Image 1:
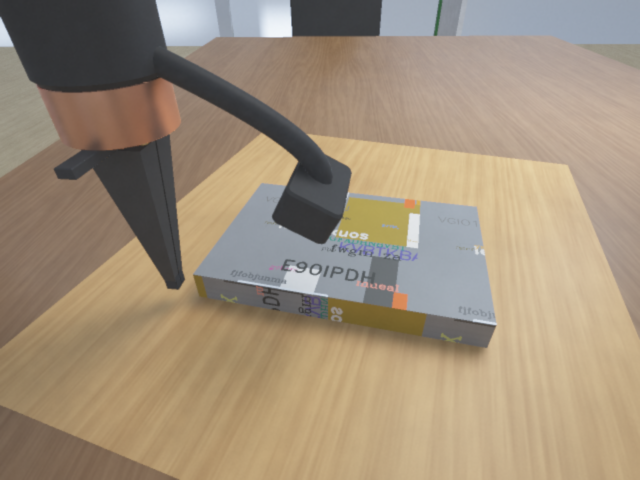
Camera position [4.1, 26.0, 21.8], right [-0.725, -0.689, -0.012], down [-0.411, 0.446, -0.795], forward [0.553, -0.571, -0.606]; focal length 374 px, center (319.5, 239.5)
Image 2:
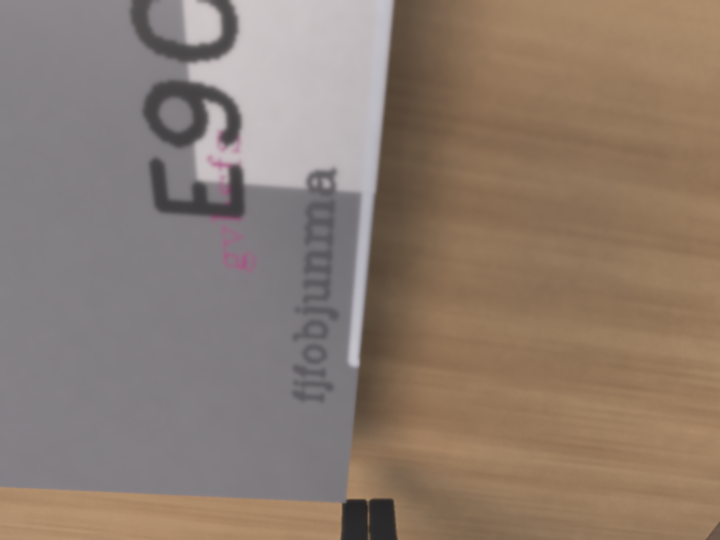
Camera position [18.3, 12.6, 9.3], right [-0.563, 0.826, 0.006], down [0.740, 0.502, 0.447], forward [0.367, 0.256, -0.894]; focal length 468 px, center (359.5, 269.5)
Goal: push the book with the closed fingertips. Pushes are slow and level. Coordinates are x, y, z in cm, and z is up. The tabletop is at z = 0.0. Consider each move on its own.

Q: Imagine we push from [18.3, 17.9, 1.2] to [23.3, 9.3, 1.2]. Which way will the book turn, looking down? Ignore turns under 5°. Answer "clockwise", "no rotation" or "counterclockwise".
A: clockwise

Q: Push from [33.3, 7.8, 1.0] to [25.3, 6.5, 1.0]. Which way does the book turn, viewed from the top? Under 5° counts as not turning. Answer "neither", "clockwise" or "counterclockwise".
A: neither

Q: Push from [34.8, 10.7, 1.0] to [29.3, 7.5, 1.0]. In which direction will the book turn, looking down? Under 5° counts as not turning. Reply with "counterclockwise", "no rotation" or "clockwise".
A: no rotation
